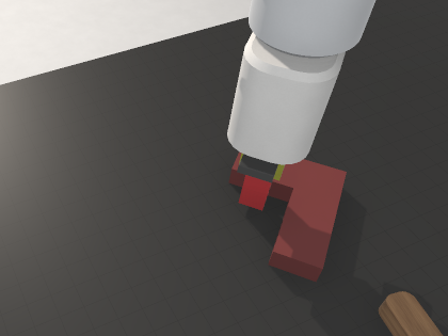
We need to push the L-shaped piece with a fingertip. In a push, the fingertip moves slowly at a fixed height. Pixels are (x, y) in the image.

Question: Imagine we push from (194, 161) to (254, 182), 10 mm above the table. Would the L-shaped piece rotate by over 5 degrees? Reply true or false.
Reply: false
